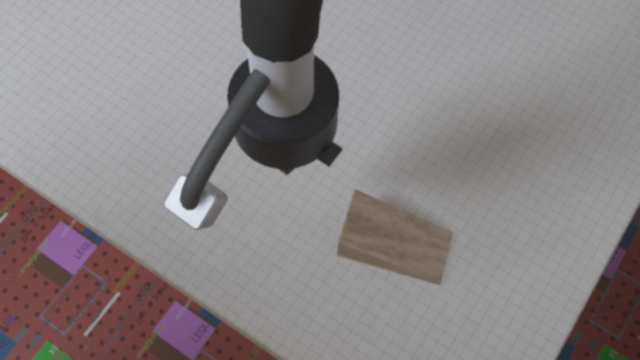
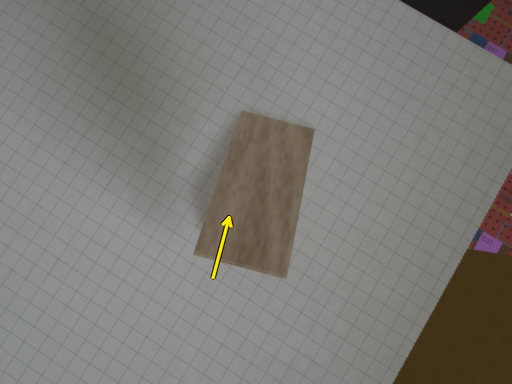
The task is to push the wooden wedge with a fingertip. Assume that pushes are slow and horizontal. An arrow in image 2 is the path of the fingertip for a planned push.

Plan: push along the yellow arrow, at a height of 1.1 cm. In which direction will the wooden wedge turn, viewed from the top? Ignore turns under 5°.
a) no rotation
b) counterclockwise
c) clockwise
c

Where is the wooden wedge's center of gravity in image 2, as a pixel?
[255, 206]
